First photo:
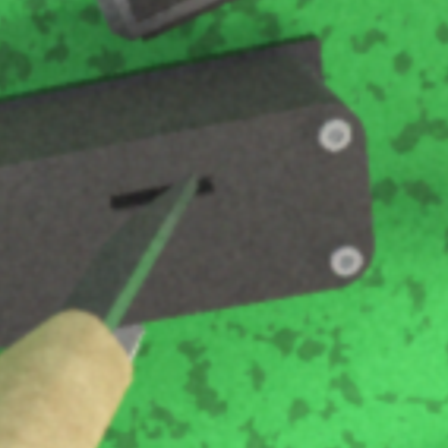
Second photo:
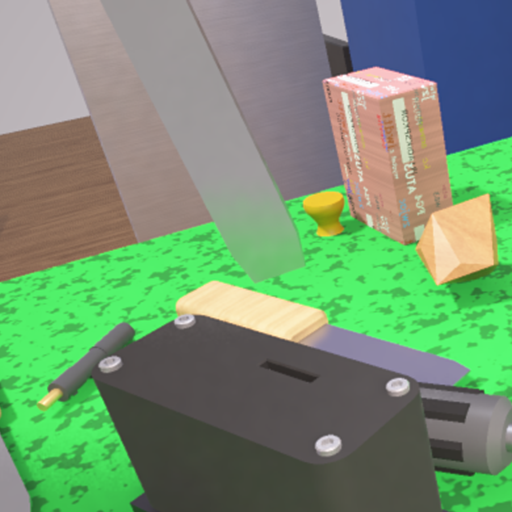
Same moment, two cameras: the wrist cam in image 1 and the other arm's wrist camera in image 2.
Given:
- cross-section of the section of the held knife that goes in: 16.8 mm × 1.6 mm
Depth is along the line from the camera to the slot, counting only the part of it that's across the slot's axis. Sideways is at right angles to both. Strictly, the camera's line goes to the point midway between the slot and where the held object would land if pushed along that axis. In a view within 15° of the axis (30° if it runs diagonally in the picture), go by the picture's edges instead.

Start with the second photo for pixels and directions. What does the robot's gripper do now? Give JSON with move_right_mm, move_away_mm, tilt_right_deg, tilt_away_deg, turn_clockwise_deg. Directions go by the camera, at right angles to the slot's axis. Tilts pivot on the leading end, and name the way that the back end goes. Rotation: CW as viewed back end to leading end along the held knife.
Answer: {"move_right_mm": -4.4, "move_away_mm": -4.8, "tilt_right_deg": 10, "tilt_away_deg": -14, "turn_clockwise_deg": 30}
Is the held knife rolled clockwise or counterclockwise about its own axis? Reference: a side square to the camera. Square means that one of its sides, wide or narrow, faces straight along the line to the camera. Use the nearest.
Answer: clockwise
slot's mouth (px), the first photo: (160,194)
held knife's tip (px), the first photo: (162,197)
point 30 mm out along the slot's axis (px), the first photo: (180,247)
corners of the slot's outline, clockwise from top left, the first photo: (109,197), (210,178), (212,192), (111,211)
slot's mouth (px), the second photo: (287,370)
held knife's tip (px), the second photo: (280,274)
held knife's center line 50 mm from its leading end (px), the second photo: (173,58)
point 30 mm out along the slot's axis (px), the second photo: (254,257)
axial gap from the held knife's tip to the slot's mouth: 23 mm
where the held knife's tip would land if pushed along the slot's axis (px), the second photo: (302,355)
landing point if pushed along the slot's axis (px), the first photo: (148,161)
